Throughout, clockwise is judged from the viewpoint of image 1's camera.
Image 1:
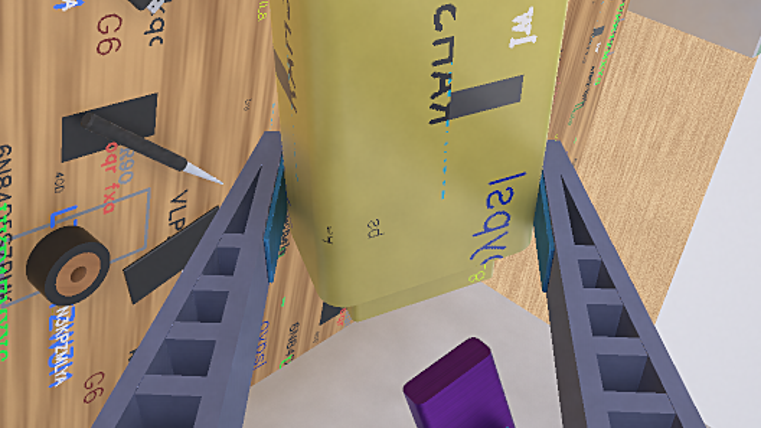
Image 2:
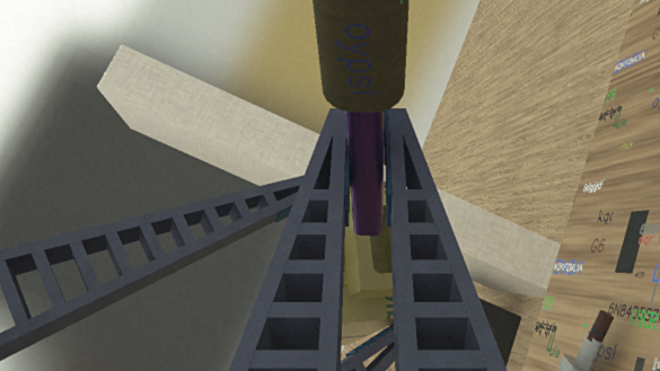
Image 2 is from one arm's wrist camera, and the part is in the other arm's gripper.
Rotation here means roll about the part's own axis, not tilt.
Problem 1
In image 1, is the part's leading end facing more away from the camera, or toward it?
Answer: Away
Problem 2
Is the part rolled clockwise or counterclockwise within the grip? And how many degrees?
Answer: Counterclockwise, 25°
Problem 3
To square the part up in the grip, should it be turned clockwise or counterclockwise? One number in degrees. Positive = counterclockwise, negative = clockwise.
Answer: -25
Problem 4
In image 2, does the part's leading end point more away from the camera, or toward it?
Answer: Toward
